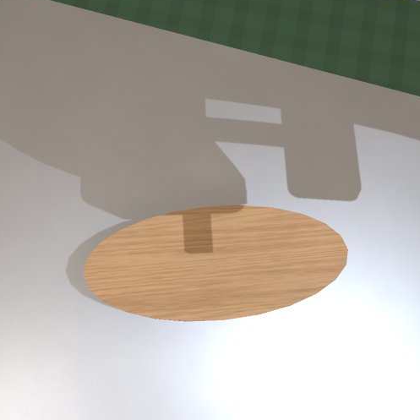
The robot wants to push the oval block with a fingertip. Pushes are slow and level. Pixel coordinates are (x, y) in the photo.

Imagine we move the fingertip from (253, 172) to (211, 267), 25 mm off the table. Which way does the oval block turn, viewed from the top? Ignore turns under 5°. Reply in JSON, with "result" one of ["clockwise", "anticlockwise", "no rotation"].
{"result": "no rotation"}

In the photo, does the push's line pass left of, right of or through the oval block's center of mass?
Through it

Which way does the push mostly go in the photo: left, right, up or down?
down
